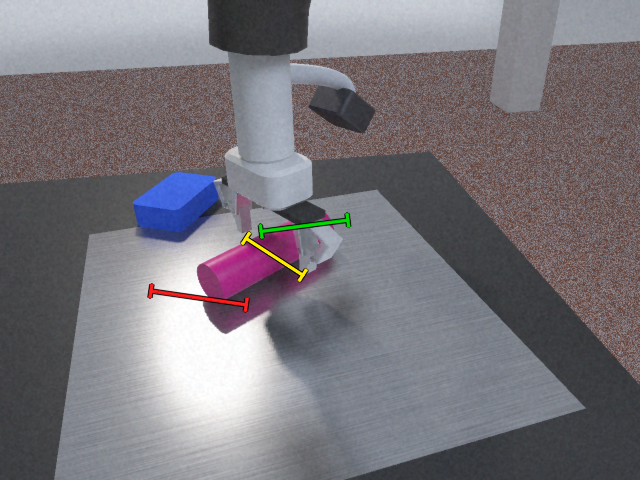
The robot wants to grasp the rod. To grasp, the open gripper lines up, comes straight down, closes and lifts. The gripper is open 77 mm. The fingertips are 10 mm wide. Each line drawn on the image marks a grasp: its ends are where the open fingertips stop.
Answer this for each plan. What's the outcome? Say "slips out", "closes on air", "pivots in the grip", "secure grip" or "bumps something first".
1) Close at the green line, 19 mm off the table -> slips out
